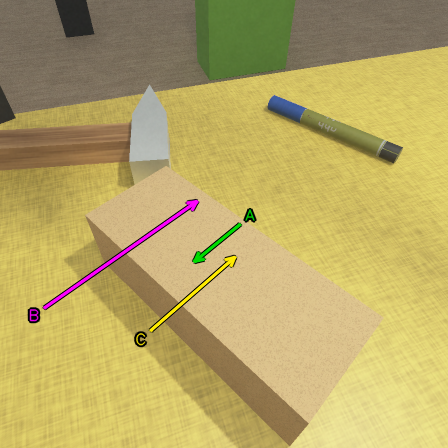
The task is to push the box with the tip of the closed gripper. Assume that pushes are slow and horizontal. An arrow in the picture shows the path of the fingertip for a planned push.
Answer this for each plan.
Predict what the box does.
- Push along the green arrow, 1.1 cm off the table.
It slides, and turns counterclockwise by about 15° (seen from above).
